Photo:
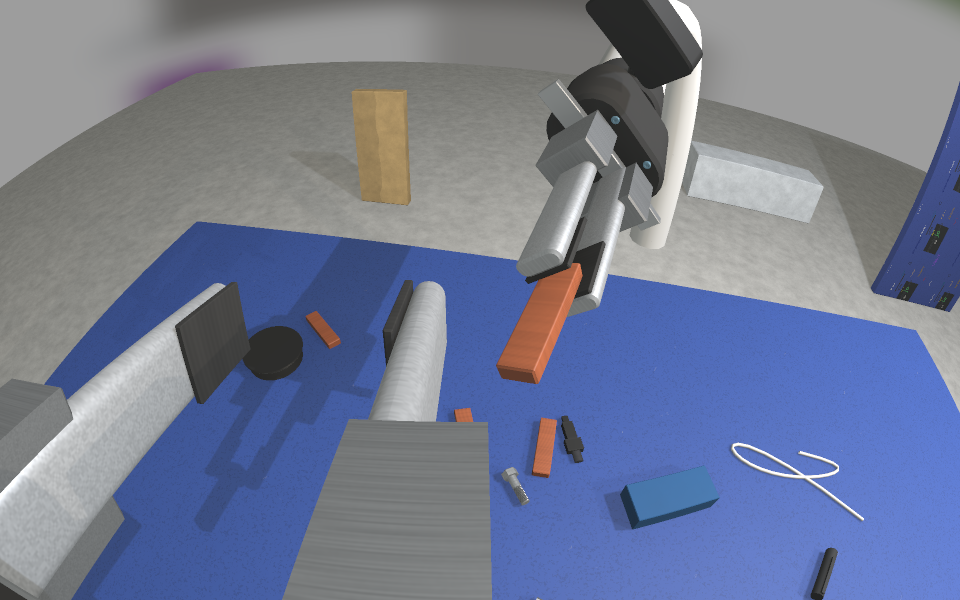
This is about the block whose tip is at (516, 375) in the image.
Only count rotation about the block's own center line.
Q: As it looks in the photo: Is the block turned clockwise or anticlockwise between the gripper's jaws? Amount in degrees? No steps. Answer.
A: 25.5 degrees clockwise
